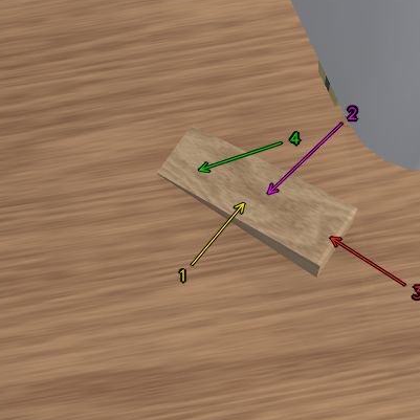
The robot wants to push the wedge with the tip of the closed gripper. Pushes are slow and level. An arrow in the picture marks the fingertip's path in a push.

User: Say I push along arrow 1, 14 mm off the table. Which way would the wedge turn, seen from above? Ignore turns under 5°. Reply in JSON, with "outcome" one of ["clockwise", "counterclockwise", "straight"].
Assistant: {"outcome": "clockwise"}
